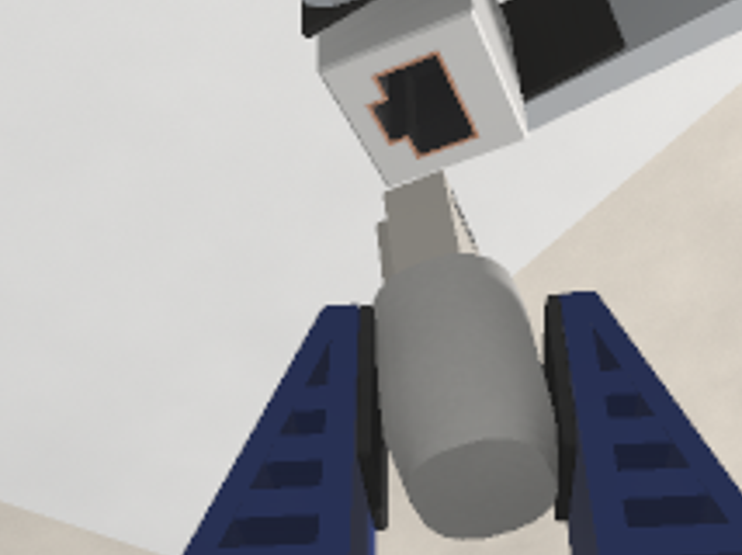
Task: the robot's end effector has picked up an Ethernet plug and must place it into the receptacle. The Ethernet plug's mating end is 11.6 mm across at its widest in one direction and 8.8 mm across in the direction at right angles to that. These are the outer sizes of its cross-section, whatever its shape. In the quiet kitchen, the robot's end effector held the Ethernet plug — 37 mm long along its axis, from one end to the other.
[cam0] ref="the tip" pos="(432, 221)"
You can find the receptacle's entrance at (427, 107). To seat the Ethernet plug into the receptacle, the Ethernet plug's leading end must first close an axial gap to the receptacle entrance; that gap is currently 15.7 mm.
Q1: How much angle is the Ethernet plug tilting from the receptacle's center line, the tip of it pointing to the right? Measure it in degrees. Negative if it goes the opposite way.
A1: -4
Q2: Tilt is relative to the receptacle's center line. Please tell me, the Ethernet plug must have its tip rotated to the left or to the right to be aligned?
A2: To the right.
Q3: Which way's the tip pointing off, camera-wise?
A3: Away from the camera.
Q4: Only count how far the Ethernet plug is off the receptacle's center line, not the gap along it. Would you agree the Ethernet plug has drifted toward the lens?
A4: No
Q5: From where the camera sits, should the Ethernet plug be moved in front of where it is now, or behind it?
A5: in front
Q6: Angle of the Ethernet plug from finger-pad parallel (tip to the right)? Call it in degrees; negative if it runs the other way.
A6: -5
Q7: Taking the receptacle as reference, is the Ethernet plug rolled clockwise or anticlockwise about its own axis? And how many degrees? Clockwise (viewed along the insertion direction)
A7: Clockwise, 2°
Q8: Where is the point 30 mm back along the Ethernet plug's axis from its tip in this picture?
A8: (471, 431)
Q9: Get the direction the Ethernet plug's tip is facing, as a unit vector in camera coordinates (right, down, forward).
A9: [-0.12, -0.69, 0.71]
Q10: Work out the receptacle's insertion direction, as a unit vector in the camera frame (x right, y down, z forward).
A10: [-0.06, -0.77, 0.63]
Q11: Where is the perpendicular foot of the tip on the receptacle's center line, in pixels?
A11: (435, 201)
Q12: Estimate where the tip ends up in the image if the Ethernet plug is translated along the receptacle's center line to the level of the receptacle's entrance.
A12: (424, 127)
